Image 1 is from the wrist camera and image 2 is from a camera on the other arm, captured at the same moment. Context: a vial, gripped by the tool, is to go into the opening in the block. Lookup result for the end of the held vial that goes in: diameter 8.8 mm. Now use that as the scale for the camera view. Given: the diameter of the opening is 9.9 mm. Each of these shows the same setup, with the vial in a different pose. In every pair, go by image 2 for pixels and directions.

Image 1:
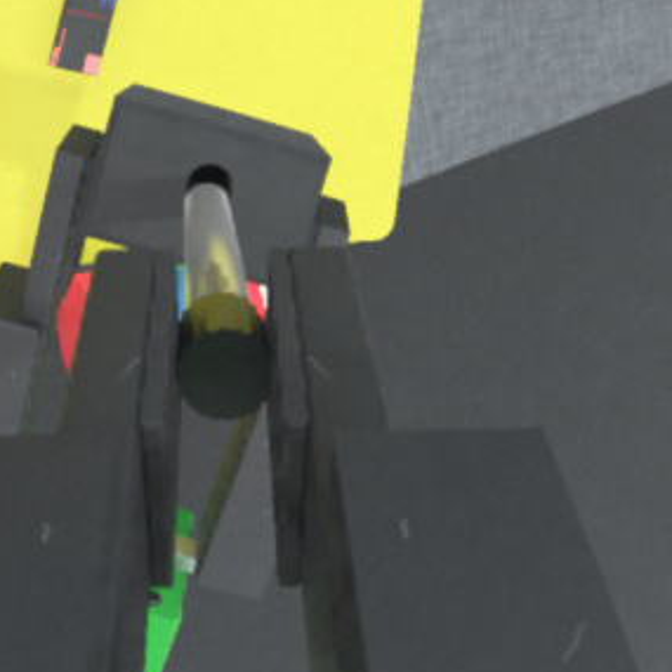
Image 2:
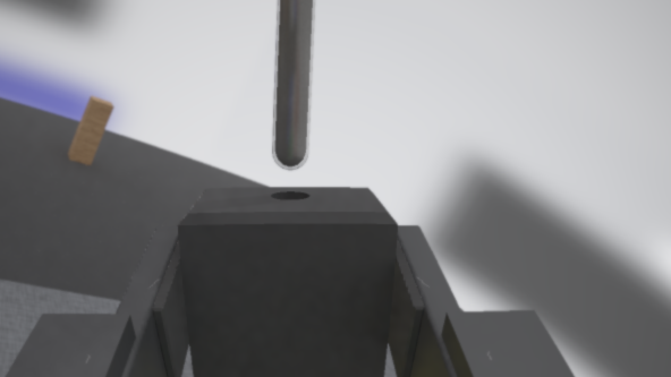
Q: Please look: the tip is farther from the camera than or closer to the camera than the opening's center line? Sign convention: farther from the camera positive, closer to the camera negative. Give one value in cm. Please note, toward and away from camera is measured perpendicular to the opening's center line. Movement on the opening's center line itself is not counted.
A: -0.2

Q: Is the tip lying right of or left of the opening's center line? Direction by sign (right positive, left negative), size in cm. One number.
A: 0.0
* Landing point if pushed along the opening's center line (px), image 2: (289, 197)
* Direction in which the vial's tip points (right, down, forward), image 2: [-0.04, 0.91, 0.41]

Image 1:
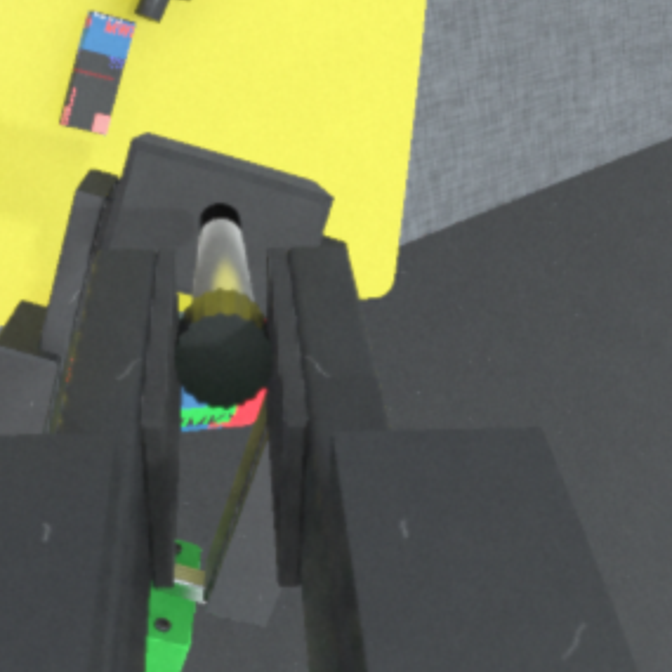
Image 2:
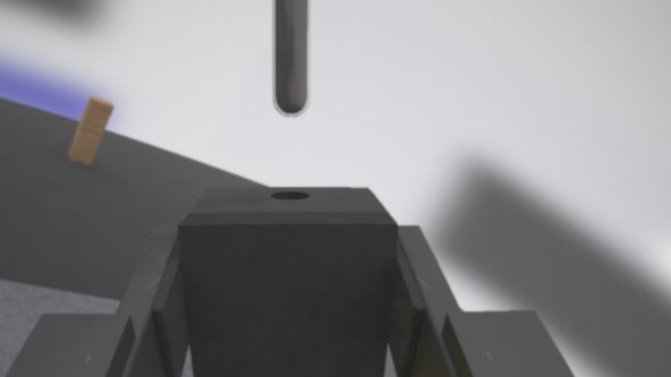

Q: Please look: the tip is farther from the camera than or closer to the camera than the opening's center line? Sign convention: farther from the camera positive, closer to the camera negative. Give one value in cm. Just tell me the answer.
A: 0.0

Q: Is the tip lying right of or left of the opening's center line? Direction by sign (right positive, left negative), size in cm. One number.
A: 0.0
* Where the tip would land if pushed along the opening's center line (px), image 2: (291, 195)
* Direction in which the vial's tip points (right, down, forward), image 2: [0.00, 0.92, 0.40]

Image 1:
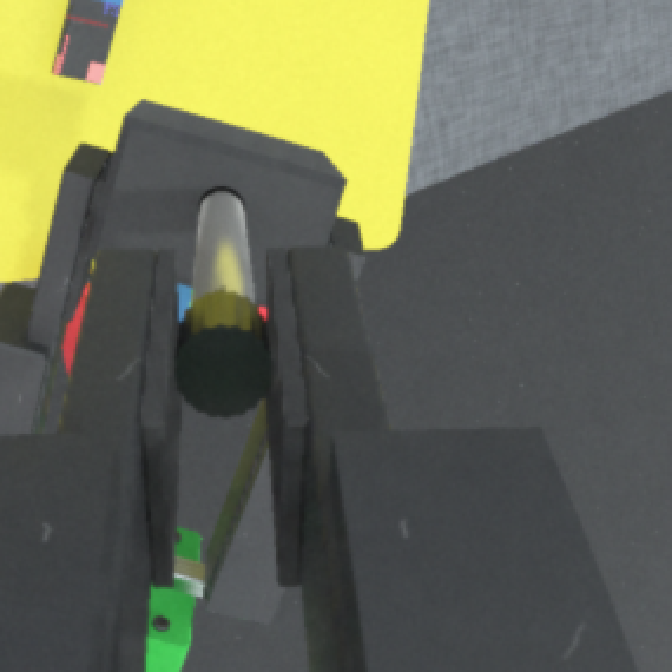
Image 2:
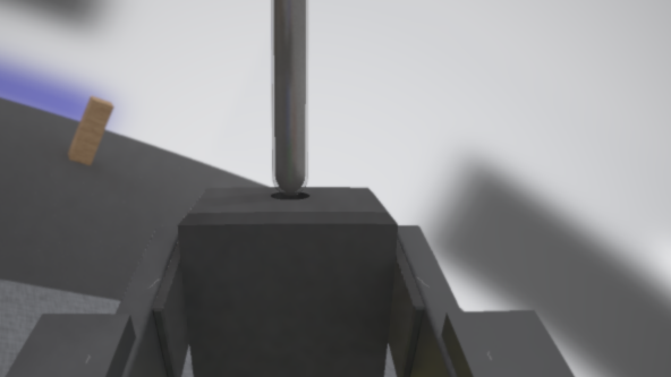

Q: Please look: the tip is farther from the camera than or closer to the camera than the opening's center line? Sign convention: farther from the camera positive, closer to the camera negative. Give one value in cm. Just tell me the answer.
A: 0.0

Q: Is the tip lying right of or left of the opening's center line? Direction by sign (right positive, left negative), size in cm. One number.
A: 0.0
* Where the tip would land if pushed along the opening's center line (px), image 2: (290, 195)
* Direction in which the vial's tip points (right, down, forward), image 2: [0.00, 0.92, 0.40]

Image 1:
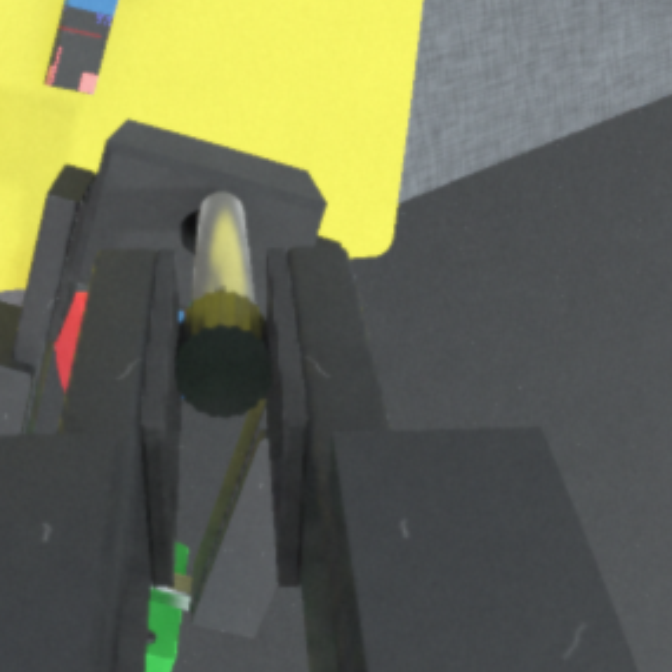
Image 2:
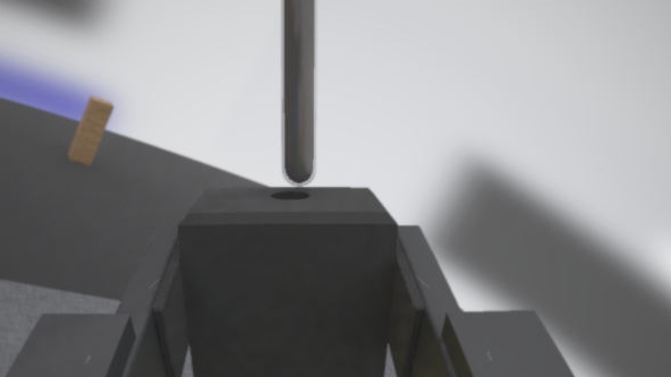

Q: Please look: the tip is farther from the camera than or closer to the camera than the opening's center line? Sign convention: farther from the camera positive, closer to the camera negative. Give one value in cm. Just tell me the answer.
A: +0.6

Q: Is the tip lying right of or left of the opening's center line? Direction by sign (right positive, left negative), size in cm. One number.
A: +0.2
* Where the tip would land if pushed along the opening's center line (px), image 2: (299, 190)
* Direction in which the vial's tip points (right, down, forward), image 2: [0.00, 0.92, 0.40]
